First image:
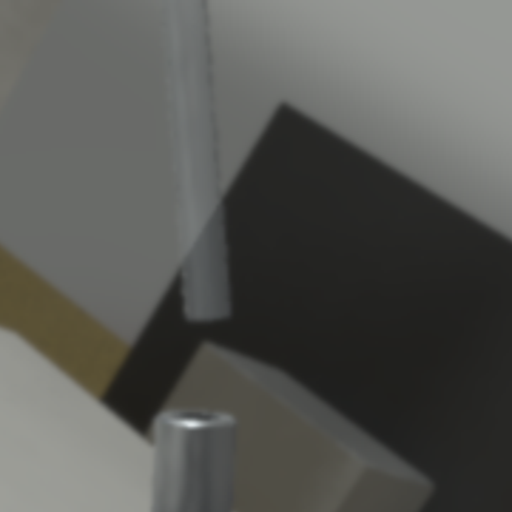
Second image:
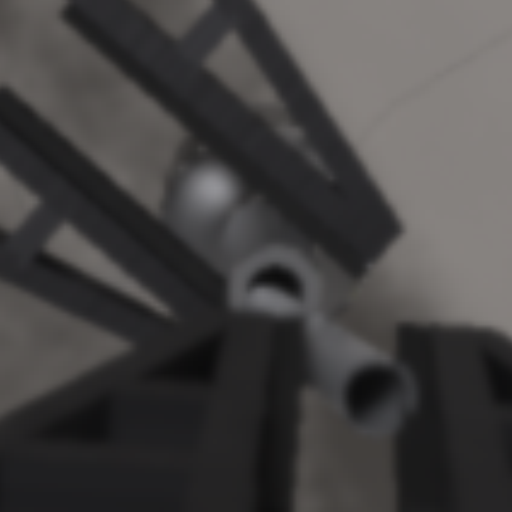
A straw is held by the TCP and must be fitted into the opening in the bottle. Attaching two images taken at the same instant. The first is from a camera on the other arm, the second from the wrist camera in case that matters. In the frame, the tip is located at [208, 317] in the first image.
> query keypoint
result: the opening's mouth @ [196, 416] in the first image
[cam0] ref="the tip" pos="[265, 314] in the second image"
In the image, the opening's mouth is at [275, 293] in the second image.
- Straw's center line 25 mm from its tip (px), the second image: [294, 335]
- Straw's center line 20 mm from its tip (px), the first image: [194, 130]

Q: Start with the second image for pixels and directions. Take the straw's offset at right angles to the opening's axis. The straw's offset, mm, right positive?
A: -1.1 mm

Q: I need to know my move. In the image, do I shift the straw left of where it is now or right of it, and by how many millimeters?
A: Right of it, 1.1 mm

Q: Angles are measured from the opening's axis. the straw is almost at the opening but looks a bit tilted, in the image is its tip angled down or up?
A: its tip is angled down.

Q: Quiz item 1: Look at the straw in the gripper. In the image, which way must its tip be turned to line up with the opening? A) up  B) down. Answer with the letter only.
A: A

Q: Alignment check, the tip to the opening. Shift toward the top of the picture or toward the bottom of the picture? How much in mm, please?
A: Down, 0.1 mm
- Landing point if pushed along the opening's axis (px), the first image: [203, 417]
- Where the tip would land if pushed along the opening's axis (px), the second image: [263, 292]
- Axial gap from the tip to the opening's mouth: 11.2 mm
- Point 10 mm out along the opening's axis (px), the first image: [201, 327]

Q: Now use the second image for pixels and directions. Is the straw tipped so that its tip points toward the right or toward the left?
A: Its tip points toward the left.

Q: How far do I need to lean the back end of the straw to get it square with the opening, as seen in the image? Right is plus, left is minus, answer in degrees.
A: -4°

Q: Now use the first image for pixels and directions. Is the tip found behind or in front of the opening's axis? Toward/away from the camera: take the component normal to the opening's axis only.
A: In front
